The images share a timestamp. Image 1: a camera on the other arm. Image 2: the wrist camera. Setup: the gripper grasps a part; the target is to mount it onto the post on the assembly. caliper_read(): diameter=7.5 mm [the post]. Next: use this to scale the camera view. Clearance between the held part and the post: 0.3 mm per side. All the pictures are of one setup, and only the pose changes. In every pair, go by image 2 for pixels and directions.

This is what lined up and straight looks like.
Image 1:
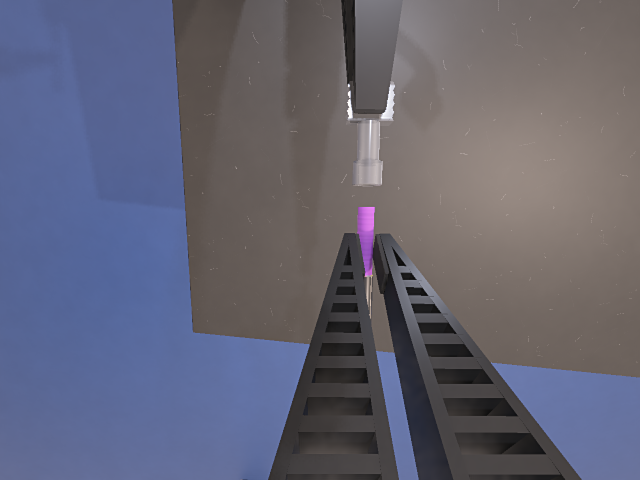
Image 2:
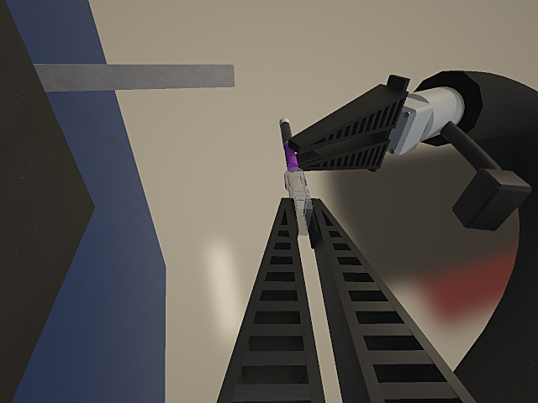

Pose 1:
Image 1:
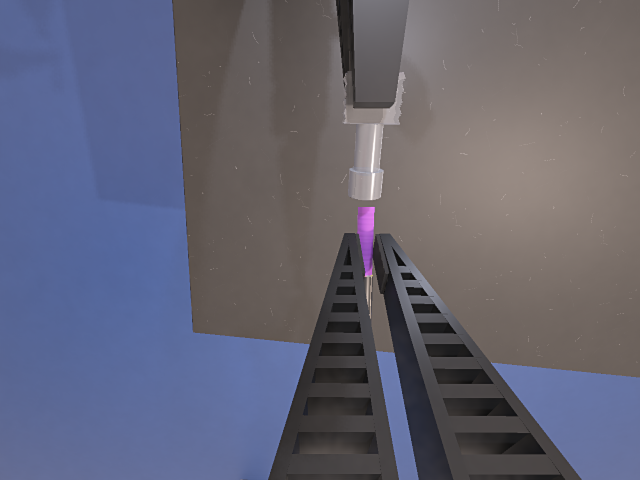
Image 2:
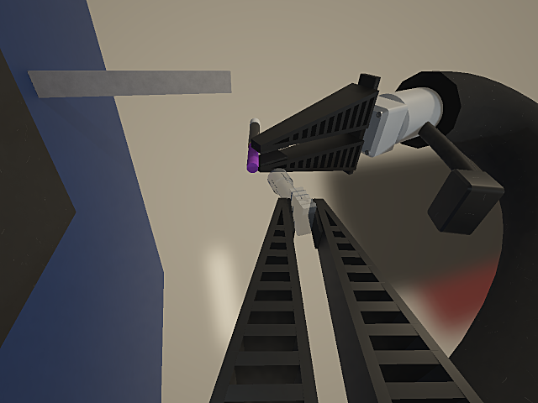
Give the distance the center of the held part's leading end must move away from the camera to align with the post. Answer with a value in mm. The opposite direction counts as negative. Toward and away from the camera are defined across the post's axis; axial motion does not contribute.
-4

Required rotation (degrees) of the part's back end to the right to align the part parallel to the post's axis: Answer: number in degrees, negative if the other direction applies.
-17.7

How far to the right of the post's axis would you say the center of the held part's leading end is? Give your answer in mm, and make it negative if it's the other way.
+16

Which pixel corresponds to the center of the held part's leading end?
(277, 177)

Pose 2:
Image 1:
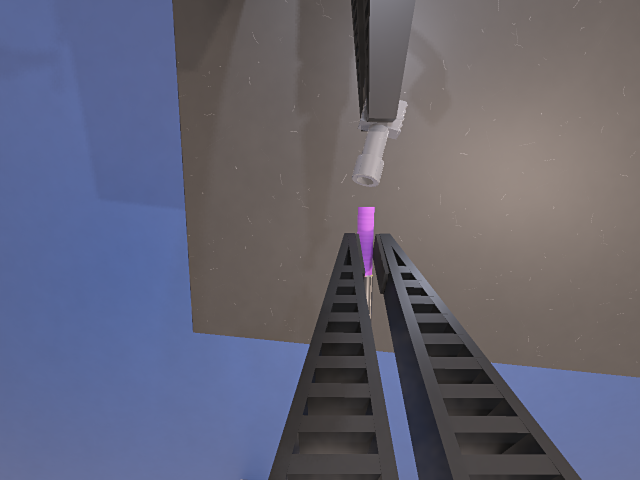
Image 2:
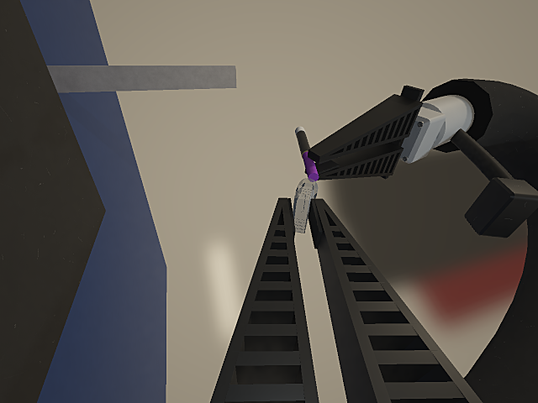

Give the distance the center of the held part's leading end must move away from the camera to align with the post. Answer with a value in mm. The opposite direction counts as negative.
+2

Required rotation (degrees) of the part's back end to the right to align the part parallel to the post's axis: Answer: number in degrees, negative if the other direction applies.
+9.3

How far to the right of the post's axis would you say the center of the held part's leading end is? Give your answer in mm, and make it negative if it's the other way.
-5

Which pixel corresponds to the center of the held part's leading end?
(307, 187)

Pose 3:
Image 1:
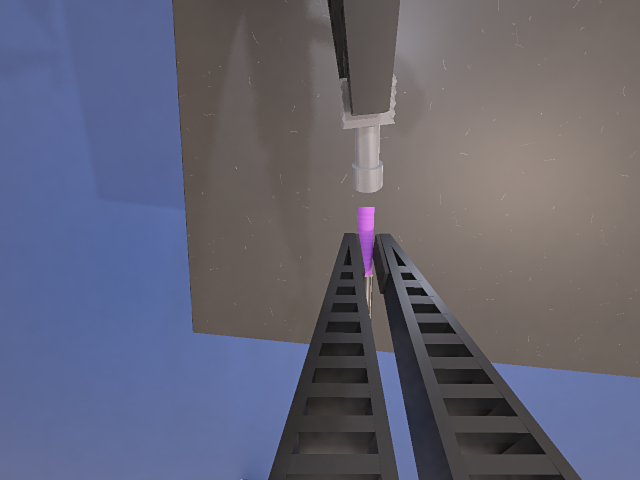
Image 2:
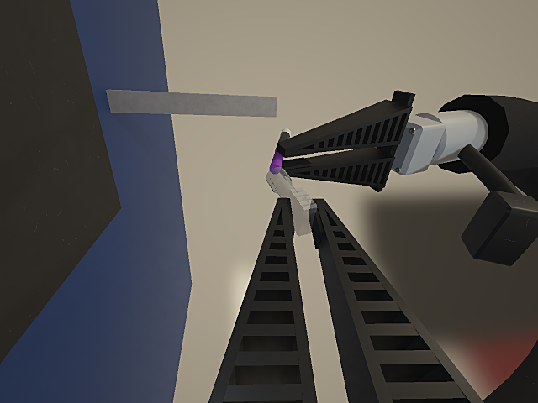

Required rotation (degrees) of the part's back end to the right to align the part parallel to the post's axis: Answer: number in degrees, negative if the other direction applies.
-30.8

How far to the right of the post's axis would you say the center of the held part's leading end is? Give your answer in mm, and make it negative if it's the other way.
+2

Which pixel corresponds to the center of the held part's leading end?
(275, 175)
